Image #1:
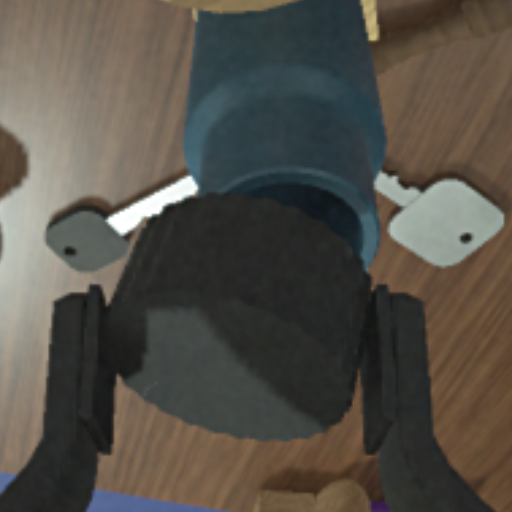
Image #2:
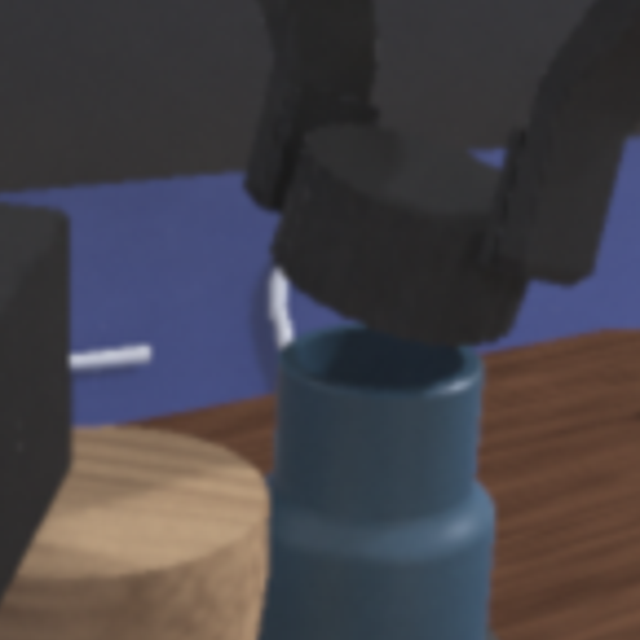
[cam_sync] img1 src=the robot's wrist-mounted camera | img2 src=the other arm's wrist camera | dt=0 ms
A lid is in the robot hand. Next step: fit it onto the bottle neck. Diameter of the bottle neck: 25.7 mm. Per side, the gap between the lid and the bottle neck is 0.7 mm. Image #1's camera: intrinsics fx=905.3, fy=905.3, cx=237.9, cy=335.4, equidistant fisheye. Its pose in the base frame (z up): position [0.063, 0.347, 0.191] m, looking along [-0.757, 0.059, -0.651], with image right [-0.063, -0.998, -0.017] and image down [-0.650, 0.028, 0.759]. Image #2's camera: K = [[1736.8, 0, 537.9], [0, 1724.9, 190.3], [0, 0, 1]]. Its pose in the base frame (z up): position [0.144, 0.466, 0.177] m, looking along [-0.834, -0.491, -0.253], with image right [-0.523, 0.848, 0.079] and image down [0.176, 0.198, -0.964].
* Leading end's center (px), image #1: [253, 279]
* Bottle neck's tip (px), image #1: [288, 241]
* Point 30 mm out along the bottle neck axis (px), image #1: [292, 420]
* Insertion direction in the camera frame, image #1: [0.02, -0.76, 0.65]
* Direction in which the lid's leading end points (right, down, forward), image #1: [0.26, -0.80, 0.54]
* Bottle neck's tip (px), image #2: [381, 356]
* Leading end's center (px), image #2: [392, 284]
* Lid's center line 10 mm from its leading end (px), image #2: [419, 210]
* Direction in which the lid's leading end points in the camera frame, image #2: [-0.34, 0.90, 0.28]
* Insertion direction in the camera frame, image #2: [-0.08, 0.96, 0.25]
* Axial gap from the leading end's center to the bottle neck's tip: 11.7 mm
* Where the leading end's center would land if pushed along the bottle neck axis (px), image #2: [387, 375]
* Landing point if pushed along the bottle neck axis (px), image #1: [254, 216]
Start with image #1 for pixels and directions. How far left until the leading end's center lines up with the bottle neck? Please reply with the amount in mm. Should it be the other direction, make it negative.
-4.6
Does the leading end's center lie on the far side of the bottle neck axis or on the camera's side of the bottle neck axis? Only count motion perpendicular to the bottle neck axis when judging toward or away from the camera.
Camera's side
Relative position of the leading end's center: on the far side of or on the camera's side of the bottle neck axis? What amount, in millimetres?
4.7 mm to the camera's side
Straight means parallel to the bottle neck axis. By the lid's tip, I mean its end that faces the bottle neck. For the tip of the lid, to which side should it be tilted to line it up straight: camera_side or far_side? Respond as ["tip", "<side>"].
["tip", "far_side"]
